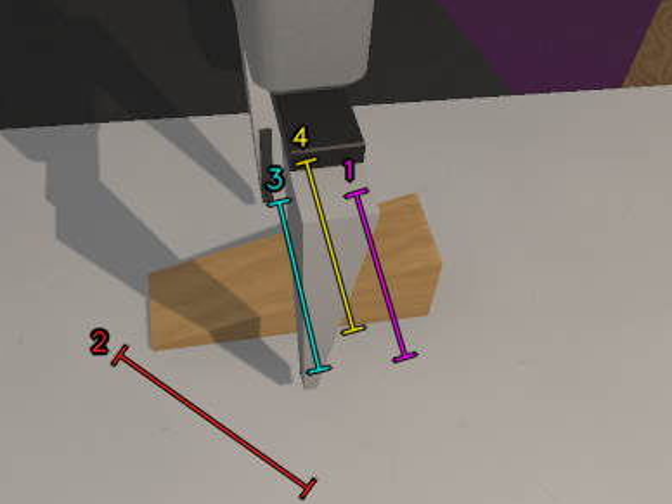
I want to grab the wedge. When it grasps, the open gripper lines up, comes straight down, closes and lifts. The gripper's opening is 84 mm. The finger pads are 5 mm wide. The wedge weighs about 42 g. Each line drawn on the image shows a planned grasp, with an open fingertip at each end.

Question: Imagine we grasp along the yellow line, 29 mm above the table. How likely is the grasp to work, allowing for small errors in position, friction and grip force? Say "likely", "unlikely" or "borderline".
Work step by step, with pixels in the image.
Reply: Open fingertips: (306, 161) and (353, 330)
Way in: clear.
Between the pads: nothing. They close 6 mm short of it.
Answer: unlikely
